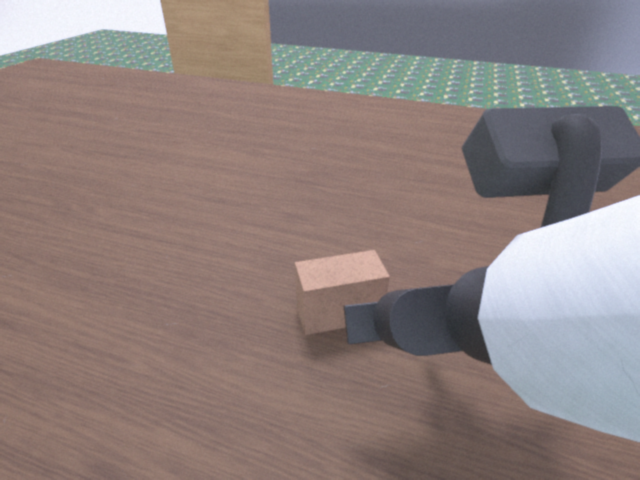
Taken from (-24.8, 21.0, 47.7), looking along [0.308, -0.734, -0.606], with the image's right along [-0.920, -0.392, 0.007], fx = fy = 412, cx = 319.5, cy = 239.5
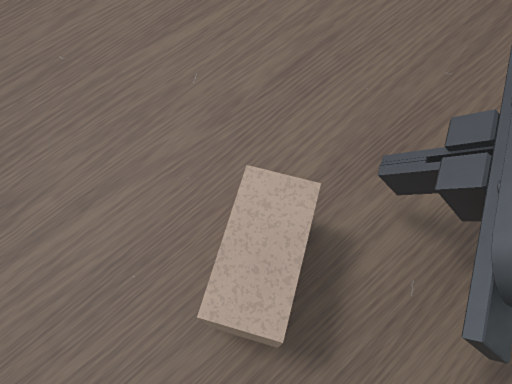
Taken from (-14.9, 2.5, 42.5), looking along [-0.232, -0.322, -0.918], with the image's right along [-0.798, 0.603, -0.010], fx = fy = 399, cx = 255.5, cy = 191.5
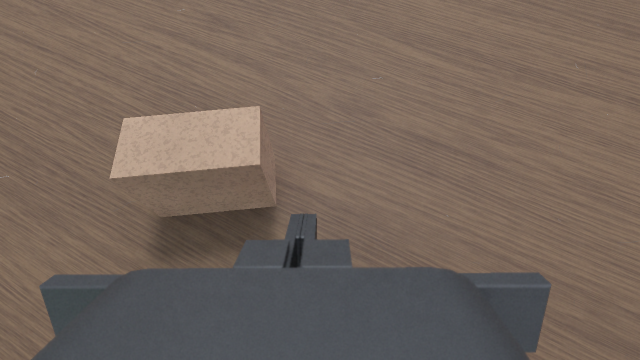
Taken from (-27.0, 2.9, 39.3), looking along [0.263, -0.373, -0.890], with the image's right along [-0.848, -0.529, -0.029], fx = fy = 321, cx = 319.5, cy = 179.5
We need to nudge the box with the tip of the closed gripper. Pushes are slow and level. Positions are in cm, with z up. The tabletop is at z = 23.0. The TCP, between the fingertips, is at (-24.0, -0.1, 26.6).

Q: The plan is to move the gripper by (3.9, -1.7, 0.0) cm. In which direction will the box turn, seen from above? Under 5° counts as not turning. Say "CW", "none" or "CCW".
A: CCW
